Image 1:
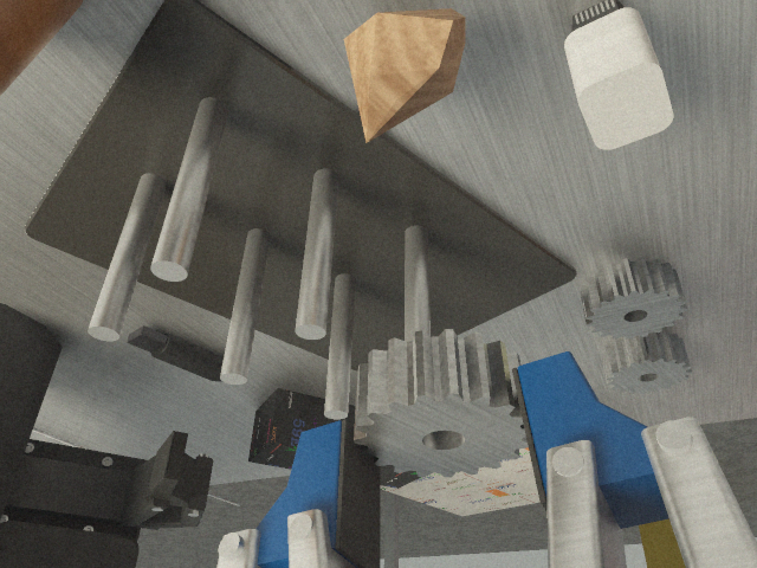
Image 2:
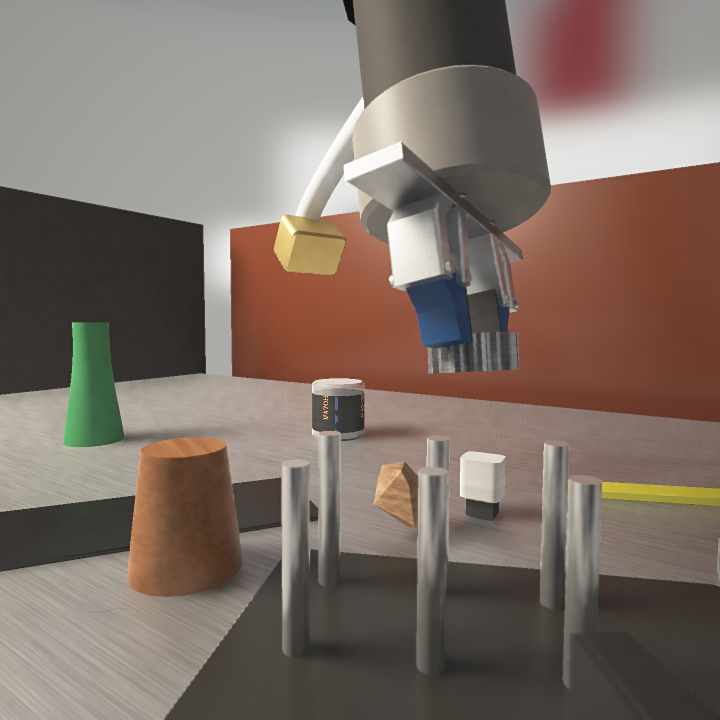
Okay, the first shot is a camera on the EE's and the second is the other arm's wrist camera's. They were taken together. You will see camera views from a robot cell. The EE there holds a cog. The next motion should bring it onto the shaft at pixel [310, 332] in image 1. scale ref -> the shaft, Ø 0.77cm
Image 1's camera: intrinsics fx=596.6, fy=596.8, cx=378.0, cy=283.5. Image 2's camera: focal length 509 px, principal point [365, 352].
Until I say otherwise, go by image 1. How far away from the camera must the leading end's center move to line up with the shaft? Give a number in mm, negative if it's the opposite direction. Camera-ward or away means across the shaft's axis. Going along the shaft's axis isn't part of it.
16.8
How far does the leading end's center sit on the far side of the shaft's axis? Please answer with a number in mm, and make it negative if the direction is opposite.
-16.8
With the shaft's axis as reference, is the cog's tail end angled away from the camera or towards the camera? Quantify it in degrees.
7° towards
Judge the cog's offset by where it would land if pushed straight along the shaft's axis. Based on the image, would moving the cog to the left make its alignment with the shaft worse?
No
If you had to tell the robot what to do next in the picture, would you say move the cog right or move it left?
I'd say move it left.
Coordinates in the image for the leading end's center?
[439, 378]
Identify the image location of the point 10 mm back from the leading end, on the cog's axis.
[442, 422]
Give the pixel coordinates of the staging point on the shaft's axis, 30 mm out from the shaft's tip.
[298, 450]
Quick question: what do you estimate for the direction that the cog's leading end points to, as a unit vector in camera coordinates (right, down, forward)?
[0.01, -0.75, 0.66]
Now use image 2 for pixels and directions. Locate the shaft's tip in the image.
[438, 438]
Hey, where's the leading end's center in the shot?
[473, 371]
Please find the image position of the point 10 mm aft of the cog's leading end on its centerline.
[472, 345]
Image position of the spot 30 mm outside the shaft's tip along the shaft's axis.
[439, 348]
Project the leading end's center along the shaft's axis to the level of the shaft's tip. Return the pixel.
[472, 420]
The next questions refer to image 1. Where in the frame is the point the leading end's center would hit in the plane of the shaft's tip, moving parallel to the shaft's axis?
[436, 300]
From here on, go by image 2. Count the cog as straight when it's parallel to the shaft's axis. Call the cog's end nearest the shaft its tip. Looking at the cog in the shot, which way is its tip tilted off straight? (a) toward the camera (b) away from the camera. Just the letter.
a
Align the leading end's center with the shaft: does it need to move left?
Yes
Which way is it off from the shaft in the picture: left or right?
Right
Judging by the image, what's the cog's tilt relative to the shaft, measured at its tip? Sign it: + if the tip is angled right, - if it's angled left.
4°
